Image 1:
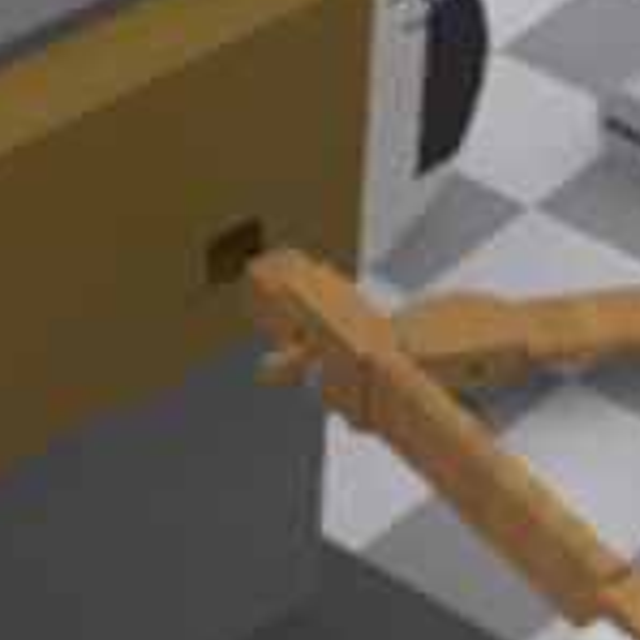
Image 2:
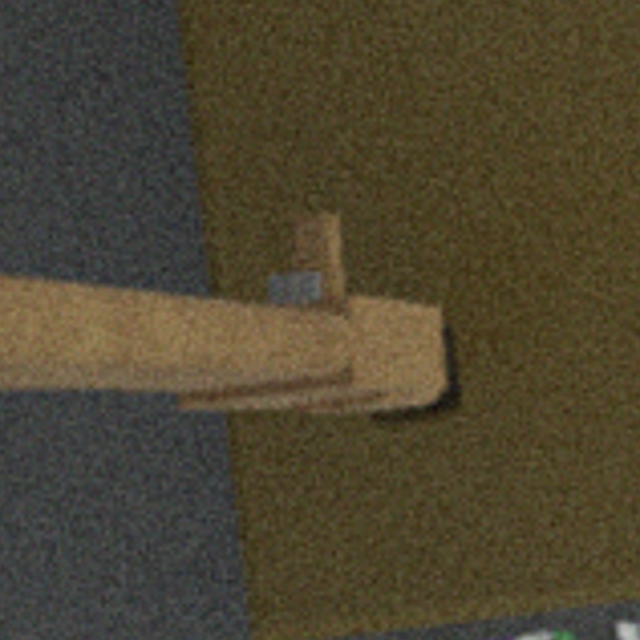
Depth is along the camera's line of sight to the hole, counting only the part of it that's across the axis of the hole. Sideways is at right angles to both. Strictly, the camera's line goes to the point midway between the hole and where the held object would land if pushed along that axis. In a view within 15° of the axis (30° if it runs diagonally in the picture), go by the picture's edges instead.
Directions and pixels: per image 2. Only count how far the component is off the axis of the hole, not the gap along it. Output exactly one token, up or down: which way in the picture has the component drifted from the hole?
up
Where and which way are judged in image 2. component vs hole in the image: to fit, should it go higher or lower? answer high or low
low
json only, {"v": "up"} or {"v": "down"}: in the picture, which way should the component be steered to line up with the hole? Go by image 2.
{"v": "down"}
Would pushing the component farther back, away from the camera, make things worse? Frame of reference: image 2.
No
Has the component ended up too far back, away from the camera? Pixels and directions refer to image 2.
No
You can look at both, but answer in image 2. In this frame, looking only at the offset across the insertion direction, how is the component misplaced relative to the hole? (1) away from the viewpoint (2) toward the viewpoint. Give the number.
2
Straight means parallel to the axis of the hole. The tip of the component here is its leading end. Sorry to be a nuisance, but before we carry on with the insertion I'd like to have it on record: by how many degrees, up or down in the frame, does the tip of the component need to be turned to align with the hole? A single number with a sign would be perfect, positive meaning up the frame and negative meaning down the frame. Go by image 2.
+7°
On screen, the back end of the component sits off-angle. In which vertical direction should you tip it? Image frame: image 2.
Down
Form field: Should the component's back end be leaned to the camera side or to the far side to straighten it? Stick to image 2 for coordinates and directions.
The back end should be leaned 4° to the far side.
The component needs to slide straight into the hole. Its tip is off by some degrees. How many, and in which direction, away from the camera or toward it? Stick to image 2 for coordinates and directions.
4 degrees, away from the camera.
